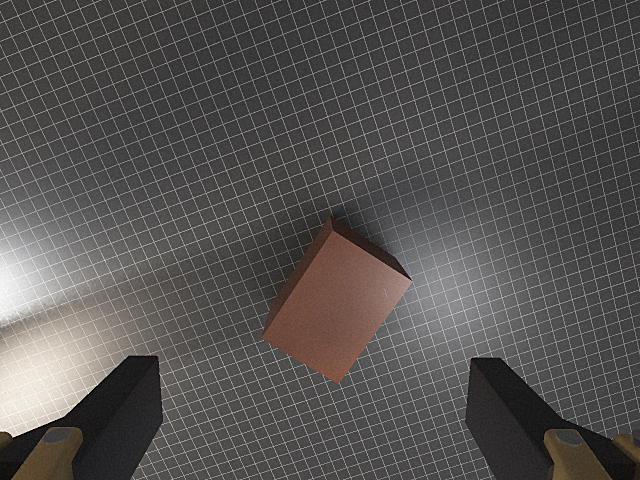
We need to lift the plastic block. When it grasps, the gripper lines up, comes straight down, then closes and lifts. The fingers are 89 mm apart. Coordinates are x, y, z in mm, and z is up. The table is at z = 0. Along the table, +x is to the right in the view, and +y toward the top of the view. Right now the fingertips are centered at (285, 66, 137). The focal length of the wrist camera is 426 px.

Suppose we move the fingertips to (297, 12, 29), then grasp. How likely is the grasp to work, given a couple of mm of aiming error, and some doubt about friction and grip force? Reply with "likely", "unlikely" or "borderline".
unlikely

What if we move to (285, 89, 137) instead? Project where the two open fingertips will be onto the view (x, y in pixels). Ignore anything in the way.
(154, 316) and (473, 318)

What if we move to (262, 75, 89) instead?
(146, 302) and (371, 303)

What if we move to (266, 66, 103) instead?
(142, 338) and (383, 339)

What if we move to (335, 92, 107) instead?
(332, 273) and (588, 274)
